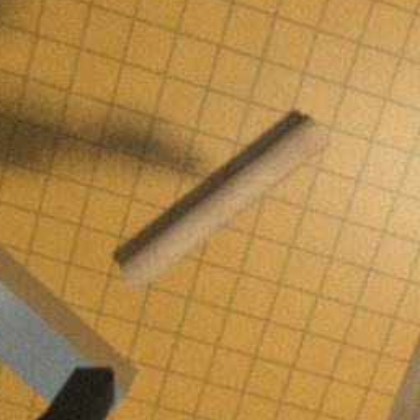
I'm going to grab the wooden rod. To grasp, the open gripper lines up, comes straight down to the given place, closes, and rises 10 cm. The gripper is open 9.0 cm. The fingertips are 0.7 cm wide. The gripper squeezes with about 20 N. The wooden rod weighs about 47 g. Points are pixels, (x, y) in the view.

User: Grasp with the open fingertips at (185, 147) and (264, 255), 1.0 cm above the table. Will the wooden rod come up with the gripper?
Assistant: Yes.
